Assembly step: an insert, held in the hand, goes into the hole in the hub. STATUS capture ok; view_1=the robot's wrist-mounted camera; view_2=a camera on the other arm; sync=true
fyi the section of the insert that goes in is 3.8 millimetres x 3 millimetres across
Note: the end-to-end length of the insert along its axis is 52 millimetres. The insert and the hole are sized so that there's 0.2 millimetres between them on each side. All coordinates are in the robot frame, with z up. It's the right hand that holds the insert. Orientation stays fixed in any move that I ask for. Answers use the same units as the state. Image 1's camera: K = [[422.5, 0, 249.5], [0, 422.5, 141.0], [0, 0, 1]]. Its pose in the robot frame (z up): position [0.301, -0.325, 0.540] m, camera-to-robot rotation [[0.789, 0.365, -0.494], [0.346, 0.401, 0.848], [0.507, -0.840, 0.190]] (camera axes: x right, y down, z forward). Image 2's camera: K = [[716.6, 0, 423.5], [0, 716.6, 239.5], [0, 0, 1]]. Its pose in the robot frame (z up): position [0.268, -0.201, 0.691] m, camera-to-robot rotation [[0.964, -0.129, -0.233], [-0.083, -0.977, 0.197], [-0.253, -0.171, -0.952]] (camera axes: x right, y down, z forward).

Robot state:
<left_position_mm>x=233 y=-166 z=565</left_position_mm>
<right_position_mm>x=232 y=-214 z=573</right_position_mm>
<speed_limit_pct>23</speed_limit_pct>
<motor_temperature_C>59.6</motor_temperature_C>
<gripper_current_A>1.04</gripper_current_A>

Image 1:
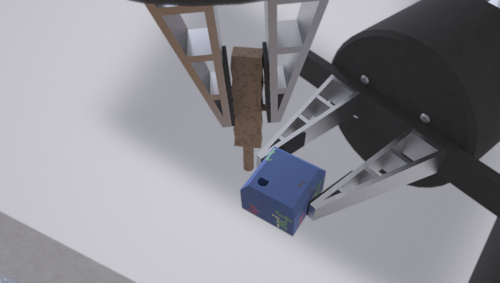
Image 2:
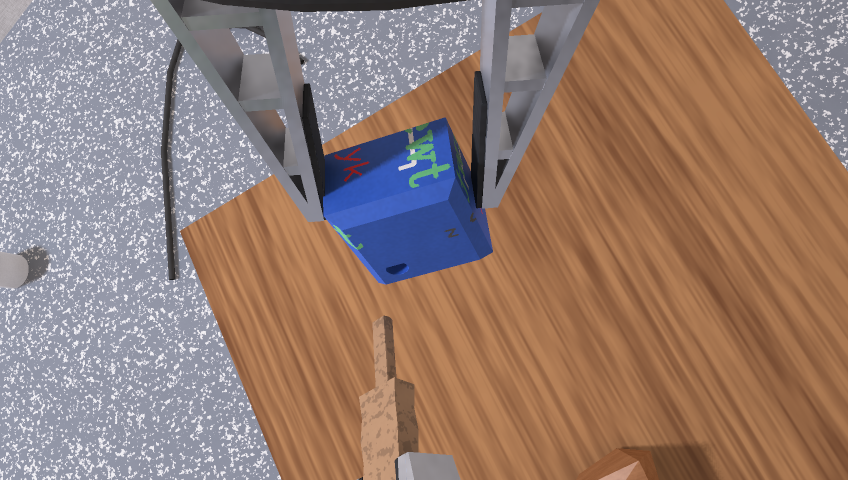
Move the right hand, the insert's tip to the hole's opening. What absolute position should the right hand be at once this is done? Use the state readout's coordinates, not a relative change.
x=235 y=-204 z=572
